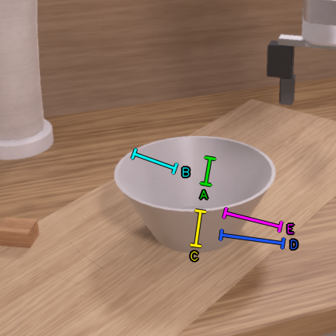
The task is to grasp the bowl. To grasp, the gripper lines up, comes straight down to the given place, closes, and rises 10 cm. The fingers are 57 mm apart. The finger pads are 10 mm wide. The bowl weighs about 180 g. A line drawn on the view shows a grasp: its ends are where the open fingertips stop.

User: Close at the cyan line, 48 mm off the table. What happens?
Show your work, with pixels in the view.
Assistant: Open fingertips: (134, 153) and (174, 168)
Way in: clear.
The fingers overlap it by 20 mm from their tips.
Width at the pads: 17 mm
Once gripped, the pads press on it about 20° from head-on.
Weight: about 180 g
Center of mass: (195, 203), 72 mm horizontally from the middle of where it's gripped
That's more twist than the pads can resist.
Answer: It swings in the fingers, since they grip too far from its center of mass.
